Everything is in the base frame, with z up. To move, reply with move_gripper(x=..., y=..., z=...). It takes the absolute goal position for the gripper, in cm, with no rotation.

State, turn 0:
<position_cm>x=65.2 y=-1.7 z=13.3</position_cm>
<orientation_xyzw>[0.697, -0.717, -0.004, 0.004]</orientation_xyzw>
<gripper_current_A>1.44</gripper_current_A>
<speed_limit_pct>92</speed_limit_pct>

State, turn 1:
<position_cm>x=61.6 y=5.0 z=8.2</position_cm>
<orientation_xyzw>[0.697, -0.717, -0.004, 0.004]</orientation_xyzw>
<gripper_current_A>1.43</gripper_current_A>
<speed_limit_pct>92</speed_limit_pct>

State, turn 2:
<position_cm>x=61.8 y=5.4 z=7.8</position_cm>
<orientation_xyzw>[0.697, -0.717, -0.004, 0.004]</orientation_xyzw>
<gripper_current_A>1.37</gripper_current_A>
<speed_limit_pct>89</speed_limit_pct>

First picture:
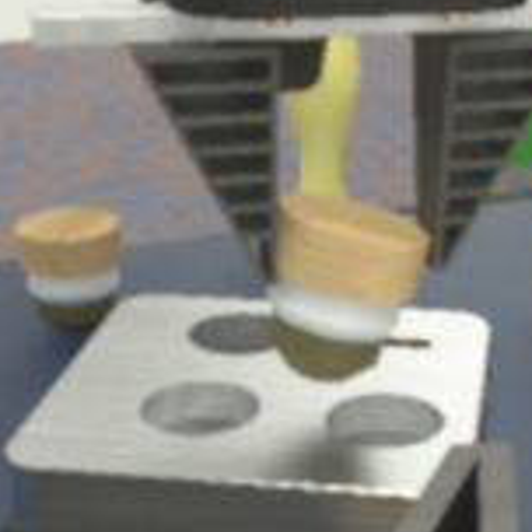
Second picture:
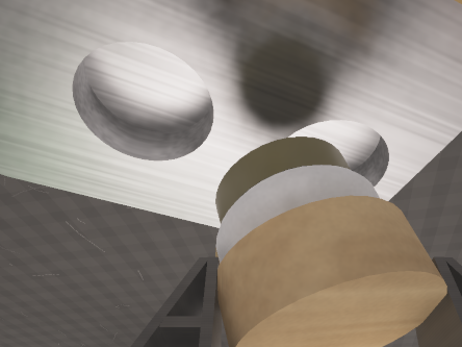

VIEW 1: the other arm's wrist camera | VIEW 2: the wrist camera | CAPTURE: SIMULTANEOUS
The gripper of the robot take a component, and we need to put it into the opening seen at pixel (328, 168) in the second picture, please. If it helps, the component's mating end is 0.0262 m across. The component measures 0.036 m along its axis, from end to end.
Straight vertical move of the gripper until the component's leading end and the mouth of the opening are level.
move_gripper(x=61.8, y=5.4, z=6.8)
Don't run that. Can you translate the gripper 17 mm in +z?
move_gripper(x=61.8, y=5.4, z=9.5)
